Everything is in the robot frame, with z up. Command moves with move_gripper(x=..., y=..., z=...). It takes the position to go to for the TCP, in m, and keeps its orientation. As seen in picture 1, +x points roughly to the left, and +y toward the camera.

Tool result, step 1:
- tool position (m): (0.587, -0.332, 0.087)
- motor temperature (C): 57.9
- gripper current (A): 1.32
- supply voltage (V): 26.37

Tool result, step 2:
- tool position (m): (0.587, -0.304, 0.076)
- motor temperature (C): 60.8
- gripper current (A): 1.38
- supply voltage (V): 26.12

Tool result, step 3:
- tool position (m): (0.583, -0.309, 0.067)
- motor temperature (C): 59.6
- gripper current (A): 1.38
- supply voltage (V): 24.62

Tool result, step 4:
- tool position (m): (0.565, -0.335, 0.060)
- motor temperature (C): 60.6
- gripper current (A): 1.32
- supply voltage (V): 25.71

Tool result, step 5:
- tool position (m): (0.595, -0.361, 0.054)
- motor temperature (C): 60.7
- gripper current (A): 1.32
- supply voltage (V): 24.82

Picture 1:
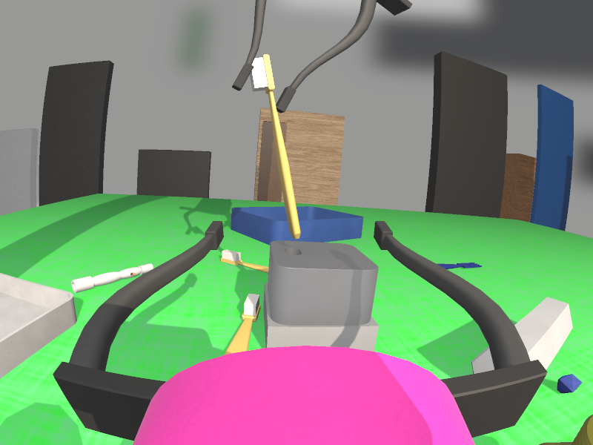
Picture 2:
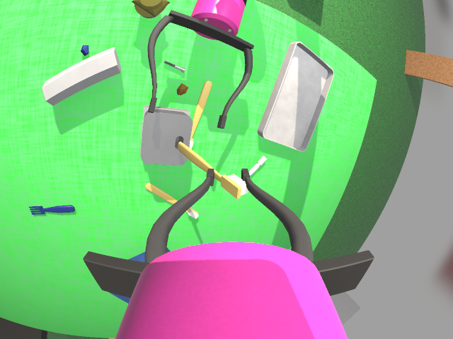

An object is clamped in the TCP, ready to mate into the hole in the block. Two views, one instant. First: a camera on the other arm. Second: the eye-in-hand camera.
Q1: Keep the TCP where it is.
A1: move_gripper(x=0.595, y=-0.361, z=0.054)
